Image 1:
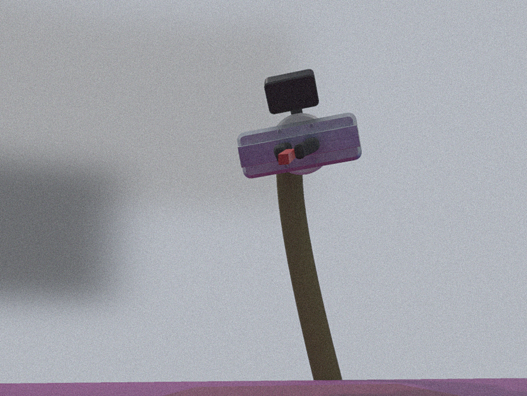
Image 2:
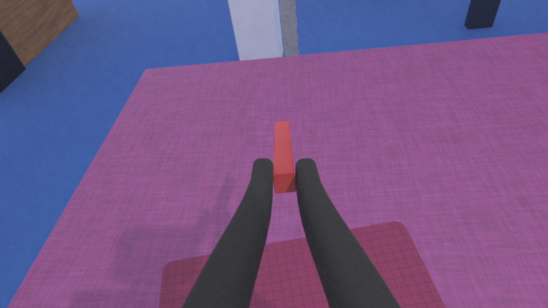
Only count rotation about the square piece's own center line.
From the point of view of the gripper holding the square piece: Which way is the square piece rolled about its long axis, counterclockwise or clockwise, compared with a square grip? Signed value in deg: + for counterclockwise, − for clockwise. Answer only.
+7

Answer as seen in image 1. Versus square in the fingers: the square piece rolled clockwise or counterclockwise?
clockwise
